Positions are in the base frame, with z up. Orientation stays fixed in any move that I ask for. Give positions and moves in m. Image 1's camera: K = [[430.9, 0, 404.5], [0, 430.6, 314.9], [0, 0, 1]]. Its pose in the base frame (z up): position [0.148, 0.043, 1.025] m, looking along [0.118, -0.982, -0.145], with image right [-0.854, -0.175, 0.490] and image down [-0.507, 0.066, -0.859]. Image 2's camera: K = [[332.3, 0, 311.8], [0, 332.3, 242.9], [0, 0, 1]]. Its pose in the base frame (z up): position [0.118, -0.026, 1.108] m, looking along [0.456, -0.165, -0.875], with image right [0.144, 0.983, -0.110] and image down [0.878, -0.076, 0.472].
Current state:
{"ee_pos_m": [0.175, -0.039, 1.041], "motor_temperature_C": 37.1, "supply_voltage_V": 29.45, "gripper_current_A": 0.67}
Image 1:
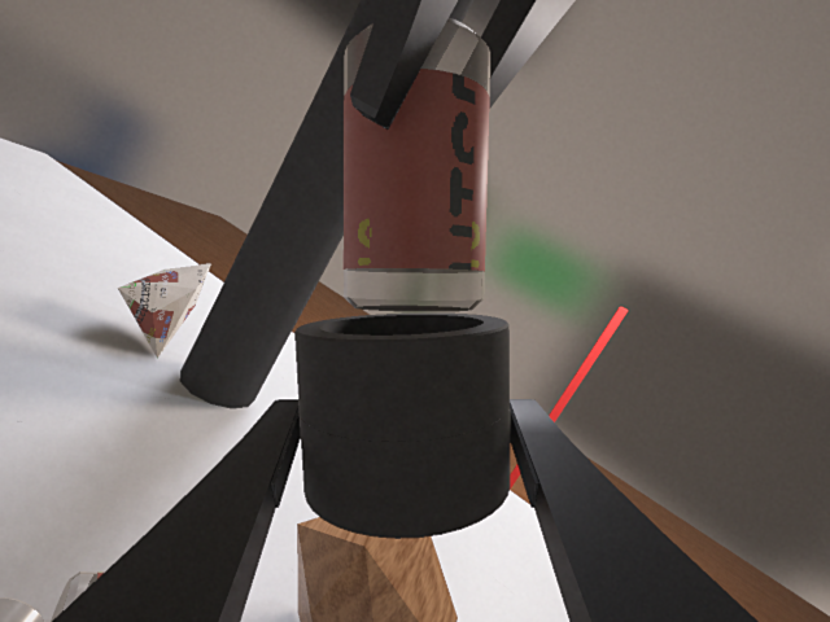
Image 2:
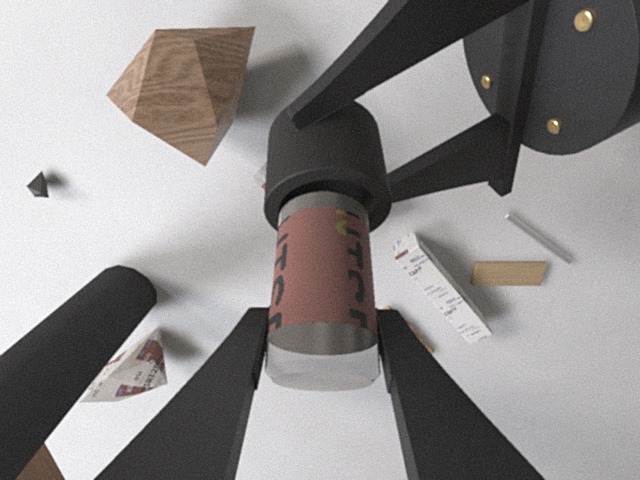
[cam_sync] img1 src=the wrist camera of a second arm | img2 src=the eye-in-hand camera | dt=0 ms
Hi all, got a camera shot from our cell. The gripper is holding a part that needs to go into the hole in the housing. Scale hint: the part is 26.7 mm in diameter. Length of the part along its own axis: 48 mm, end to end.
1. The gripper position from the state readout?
[0.175, -0.039, 1.041]
